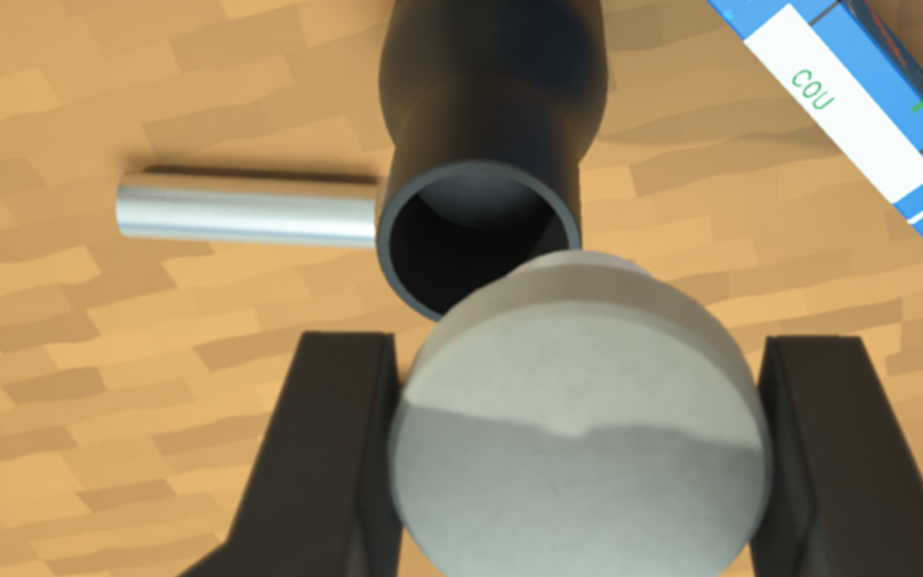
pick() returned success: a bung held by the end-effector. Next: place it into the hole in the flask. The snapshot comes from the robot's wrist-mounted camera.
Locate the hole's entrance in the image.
[478, 252]

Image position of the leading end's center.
[579, 347]

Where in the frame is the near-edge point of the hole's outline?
[478, 172]

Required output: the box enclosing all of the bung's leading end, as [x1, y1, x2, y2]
[474, 249, 685, 437]

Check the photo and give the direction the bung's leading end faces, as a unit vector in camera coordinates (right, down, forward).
[0.07, -0.47, 0.88]

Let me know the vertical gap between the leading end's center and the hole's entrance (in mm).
37.2

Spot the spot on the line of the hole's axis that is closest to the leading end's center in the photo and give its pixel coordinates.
[465, 407]

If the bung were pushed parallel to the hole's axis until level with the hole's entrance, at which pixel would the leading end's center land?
[574, 195]

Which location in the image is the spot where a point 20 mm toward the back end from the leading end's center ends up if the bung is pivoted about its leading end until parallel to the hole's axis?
[583, 458]

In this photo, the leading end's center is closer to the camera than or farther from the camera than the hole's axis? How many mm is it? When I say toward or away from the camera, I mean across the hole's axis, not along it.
11.0 mm closer

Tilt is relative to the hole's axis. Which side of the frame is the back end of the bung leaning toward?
Left

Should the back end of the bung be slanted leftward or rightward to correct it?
It should be slanted rightward.

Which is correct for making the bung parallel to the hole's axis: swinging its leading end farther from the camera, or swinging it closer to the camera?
Closer

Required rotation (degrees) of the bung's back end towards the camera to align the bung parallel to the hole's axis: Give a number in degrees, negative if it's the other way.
-12
